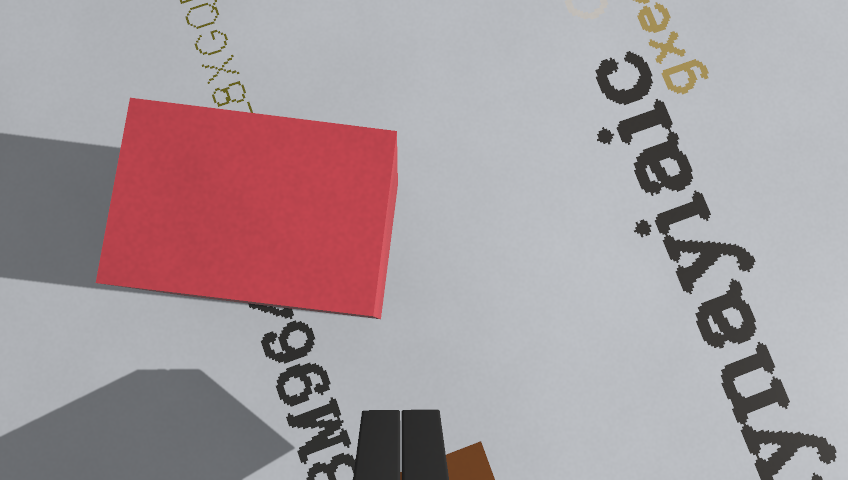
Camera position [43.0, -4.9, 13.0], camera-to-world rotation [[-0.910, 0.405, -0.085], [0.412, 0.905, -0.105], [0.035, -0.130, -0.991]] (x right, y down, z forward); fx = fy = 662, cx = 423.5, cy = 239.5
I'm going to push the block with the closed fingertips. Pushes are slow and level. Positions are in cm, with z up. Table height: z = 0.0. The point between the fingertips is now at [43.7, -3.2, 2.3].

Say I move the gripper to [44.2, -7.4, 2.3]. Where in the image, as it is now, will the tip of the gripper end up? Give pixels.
[269, 213]

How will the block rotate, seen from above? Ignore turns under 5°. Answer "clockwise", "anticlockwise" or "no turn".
anticlockwise

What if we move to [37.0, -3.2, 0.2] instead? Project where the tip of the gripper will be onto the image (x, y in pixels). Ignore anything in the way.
[714, 279]

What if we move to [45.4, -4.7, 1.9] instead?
[267, 400]
